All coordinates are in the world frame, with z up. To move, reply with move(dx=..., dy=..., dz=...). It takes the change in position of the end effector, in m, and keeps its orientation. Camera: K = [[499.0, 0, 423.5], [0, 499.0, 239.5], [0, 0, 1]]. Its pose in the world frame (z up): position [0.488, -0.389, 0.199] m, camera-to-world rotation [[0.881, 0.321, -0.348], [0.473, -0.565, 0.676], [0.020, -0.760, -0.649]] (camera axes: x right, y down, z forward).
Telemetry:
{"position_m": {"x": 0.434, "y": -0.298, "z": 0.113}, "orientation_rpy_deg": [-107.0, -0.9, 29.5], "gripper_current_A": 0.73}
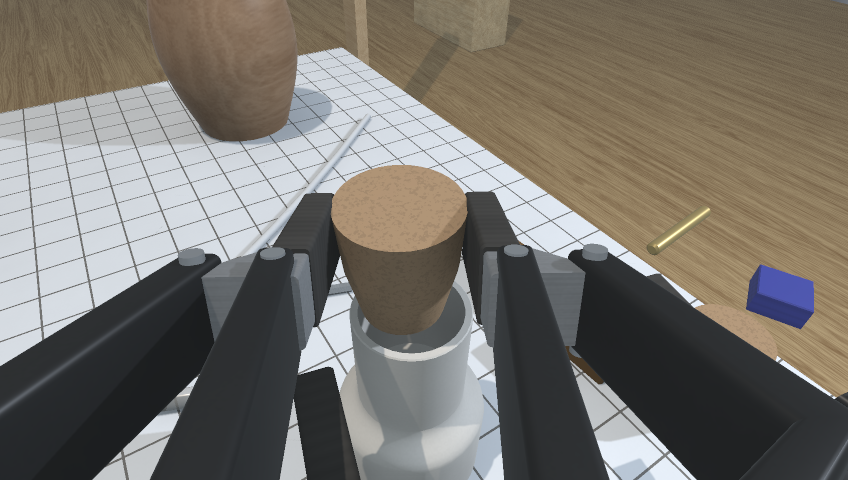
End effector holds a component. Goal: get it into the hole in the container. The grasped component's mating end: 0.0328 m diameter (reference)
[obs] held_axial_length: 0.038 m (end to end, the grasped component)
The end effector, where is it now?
{"x": 0.434, "y": -0.298, "z": 0.113}
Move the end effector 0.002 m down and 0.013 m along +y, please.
move(dx=0.000, dy=0.013, dz=-0.002)
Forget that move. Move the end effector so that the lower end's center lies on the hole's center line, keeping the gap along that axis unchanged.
move(dx=0.003, dy=0.001, dz=0.000)
